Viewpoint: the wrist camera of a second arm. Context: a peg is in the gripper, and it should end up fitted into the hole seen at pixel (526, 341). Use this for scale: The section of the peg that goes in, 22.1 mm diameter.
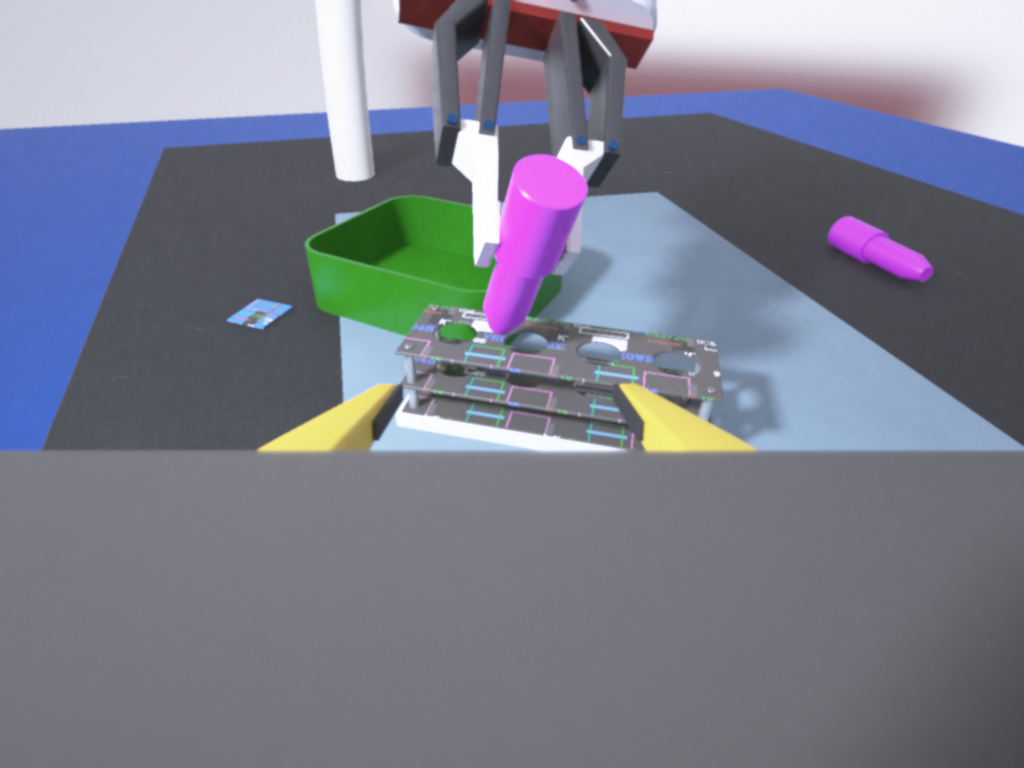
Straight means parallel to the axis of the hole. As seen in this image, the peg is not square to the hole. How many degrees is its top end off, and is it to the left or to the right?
12 degrees, to the right
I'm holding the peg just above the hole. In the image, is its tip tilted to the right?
No
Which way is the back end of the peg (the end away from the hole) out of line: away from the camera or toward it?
Toward it
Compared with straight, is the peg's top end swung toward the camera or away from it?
The top end is swung toward the camera.
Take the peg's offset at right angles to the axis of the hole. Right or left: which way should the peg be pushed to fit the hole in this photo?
It should be pushed to the right.
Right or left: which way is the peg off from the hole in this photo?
It's off to the left.
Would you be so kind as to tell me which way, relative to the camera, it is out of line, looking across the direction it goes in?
Toward the camera
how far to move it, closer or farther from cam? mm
farther, 3.3 mm
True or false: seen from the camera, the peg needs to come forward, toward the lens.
False
